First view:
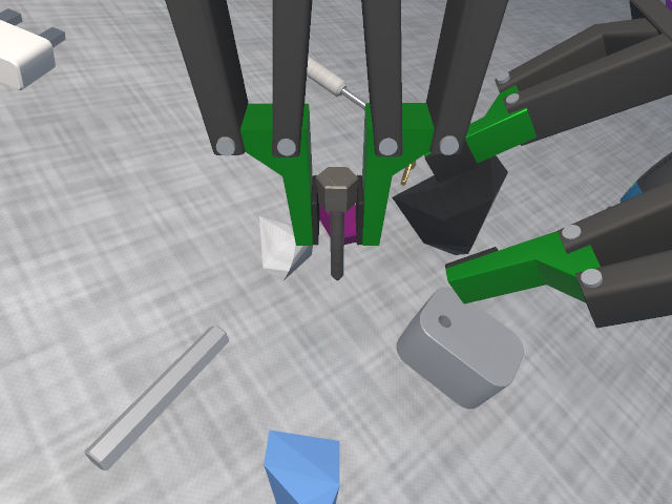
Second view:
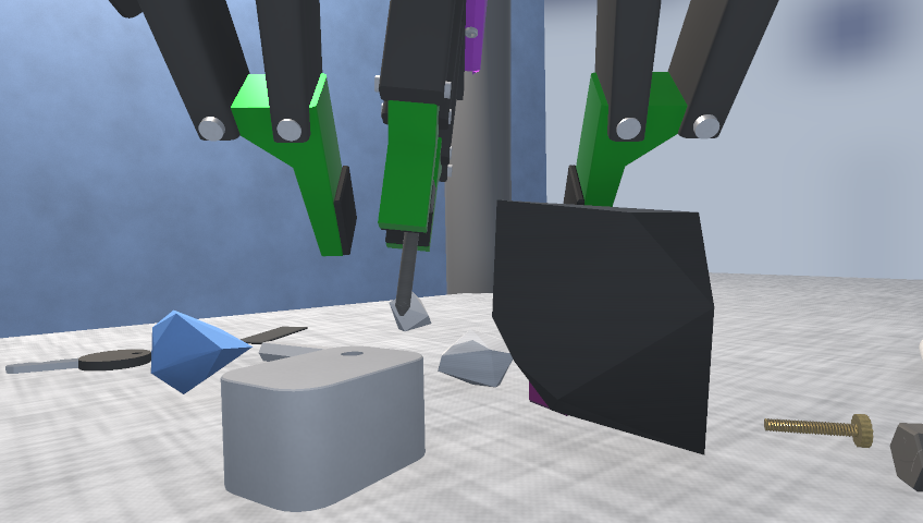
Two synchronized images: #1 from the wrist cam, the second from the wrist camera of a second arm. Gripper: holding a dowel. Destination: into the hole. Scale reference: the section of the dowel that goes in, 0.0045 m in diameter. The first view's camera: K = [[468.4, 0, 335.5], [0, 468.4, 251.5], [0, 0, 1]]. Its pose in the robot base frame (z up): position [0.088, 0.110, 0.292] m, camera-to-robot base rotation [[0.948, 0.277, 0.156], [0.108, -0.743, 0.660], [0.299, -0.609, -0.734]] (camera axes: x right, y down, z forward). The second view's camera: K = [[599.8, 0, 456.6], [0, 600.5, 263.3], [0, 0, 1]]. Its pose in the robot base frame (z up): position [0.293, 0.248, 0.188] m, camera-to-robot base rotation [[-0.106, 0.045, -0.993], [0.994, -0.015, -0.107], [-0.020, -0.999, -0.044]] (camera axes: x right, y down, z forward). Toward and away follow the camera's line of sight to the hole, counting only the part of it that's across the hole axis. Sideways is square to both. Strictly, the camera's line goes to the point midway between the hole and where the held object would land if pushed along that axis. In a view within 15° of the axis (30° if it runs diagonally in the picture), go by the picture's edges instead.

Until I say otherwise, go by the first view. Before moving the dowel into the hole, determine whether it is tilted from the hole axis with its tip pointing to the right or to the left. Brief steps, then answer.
Tip at (337, 279)
30 mm back along its center line: (337, 212)
If it were straight, that would be at (367, 223)
The difference has a component of 30.7 px to the left
At about 3.21 px/mm, that's 30.7 / 3.21 = 9.6 mm
Its rear end leans asin(9.6 / 30) = 19° that way, so its tip points to the right
Answer: Right
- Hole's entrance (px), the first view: (444, 321)
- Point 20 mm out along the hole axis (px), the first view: (472, 291)
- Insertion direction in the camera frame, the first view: [-0.30, 0.61, 0.73]
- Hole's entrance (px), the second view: (352, 353)
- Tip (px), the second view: (401, 315)
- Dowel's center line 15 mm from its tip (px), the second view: (407, 267)
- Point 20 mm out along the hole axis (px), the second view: (349, 266)
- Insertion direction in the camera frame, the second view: [0.02, 1.00, 0.04]
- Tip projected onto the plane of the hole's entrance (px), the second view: (401, 325)
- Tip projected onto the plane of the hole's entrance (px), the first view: (334, 284)
